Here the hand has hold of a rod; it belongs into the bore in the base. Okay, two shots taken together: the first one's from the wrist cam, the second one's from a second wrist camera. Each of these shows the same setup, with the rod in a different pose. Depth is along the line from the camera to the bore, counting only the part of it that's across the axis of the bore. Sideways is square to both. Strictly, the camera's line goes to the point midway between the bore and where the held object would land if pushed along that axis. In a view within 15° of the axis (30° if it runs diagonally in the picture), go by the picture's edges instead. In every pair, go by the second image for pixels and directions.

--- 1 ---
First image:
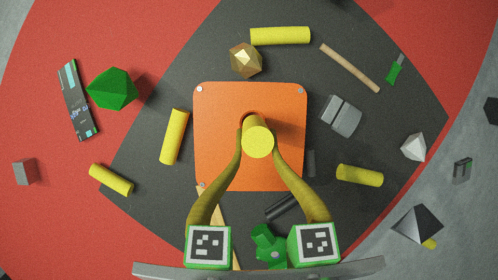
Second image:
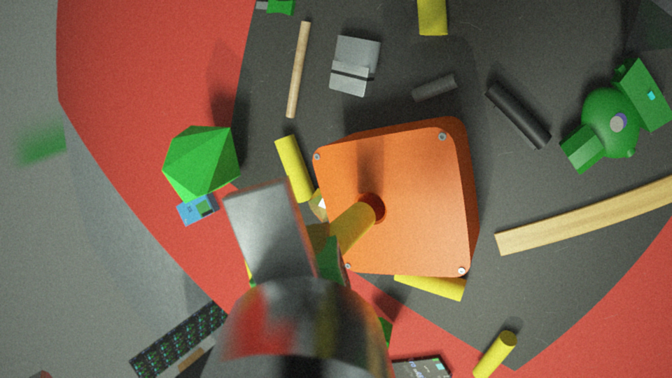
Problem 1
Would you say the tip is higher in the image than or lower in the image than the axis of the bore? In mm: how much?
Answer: 0.0 mm

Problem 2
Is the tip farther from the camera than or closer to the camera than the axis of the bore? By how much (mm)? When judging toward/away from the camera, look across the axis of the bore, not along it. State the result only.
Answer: 0.0 mm
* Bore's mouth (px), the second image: (369, 208)
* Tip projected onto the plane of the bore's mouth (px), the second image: (369, 208)
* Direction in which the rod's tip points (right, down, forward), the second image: [0.51, -0.35, 0.79]

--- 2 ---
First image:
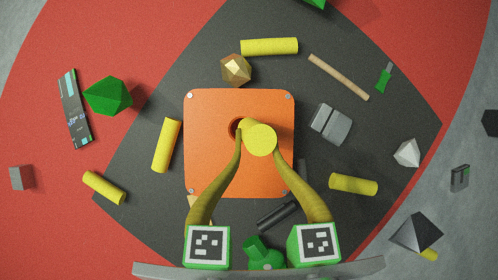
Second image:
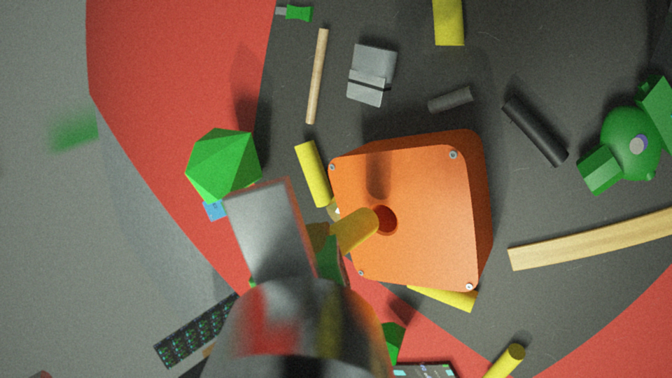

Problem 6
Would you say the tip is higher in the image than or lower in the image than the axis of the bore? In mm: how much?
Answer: Higher, 5.7 mm
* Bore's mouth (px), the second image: (382, 219)
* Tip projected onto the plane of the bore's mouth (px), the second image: (377, 211)
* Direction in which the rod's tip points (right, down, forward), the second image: [0.58, -0.26, 0.77]

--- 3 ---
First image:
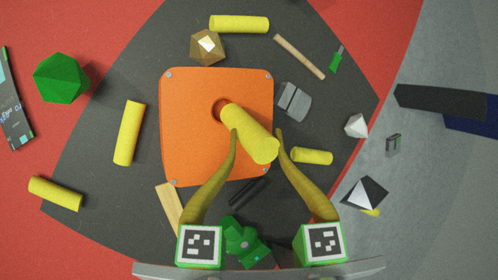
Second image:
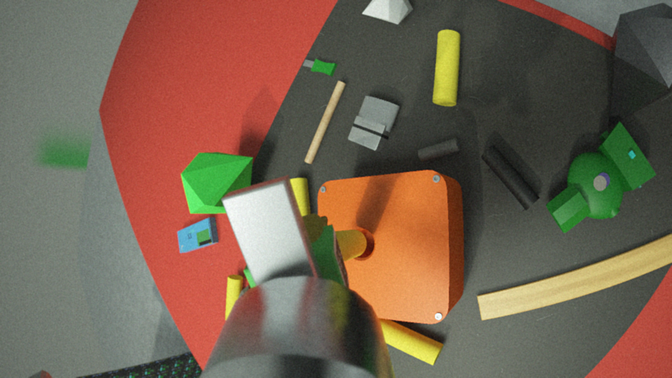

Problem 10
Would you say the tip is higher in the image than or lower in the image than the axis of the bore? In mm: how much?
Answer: Higher, 0.9 mm

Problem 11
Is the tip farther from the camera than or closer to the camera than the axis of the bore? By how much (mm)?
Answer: Closer, 1.6 mm
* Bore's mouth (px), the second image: (360, 243)
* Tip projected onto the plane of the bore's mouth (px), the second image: (362, 241)
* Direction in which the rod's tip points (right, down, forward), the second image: [0.33, 0.10, 0.94]

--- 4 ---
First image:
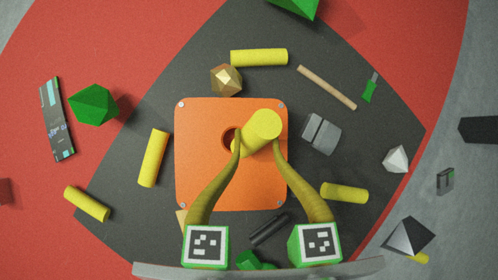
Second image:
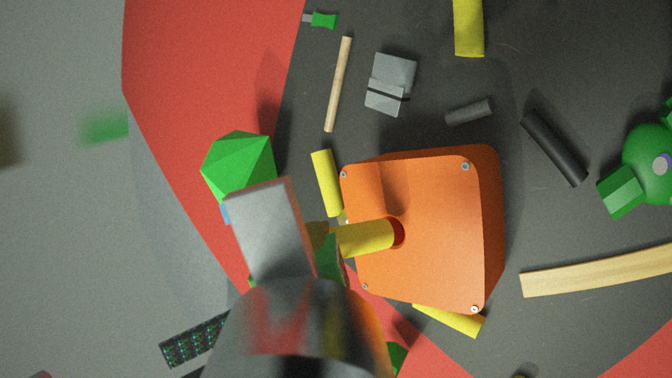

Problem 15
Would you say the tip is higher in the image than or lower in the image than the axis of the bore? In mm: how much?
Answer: Higher, 1.2 mm

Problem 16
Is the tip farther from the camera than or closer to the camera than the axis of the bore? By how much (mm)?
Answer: Closer, 6.4 mm
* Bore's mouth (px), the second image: (389, 232)
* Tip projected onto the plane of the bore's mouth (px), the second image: (395, 225)
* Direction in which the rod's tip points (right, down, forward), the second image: [0.87, -0.10, 0.48]

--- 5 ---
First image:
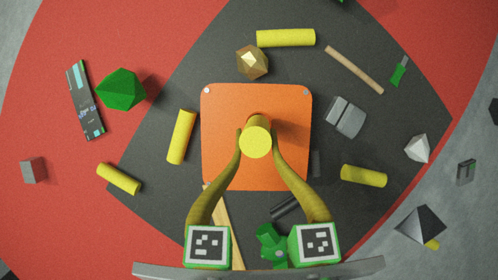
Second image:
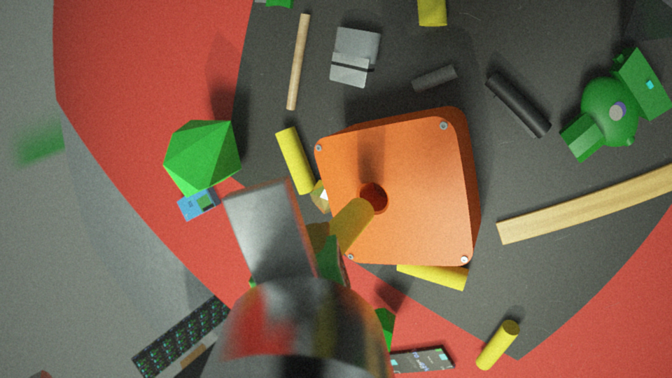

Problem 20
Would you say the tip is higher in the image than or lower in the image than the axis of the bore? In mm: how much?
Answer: Lower, 0.7 mm

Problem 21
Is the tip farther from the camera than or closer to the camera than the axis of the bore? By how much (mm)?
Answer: Farther, 2.1 mm
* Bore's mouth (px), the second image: (372, 198)
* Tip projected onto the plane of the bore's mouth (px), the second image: (370, 201)
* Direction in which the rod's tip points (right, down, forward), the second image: [0.49, -0.42, 0.77]
